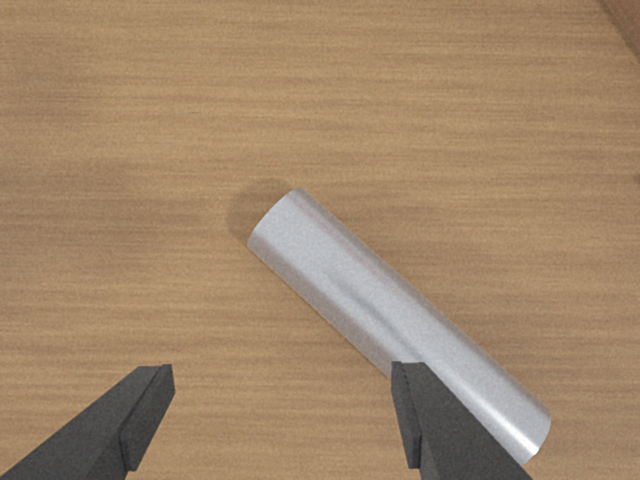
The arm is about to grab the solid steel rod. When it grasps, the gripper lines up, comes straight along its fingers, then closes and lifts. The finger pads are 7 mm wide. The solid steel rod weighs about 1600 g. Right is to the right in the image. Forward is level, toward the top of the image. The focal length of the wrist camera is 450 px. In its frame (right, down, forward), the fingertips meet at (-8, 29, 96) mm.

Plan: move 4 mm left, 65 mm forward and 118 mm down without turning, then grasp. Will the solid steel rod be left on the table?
Yes

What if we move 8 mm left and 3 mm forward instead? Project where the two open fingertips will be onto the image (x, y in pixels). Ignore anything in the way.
(135, 363) and (350, 360)

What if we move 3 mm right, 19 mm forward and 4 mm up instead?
(186, 286) and (404, 282)

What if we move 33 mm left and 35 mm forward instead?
(35, 214) and (239, 210)

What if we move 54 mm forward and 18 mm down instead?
(205, 156) and (377, 153)
